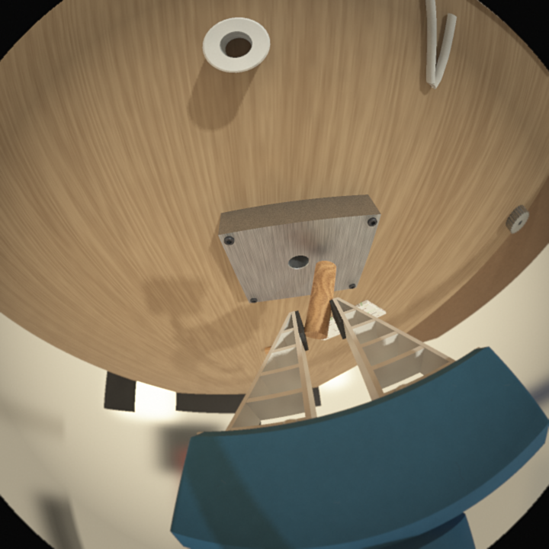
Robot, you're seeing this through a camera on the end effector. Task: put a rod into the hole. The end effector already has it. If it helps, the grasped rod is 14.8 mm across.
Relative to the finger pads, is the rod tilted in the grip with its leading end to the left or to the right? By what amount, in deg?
right, 25.2°

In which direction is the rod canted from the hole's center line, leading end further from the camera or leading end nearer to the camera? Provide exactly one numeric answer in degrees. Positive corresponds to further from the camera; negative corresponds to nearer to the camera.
-0.2

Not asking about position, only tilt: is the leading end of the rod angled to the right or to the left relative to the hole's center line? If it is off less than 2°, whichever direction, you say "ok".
right

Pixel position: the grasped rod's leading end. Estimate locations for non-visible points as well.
(325, 266)

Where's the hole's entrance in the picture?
(298, 262)

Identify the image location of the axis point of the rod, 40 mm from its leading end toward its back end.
(317, 321)

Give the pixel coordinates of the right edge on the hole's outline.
(308, 260)

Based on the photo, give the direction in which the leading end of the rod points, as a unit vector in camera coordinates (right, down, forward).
[0.24, -0.85, 0.46]

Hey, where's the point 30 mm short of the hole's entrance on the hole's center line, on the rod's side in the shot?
(305, 298)

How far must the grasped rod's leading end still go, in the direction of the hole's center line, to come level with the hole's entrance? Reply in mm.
9.2 mm

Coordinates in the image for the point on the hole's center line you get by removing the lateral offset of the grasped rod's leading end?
(300, 272)

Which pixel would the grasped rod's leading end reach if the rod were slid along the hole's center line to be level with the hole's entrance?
(323, 256)
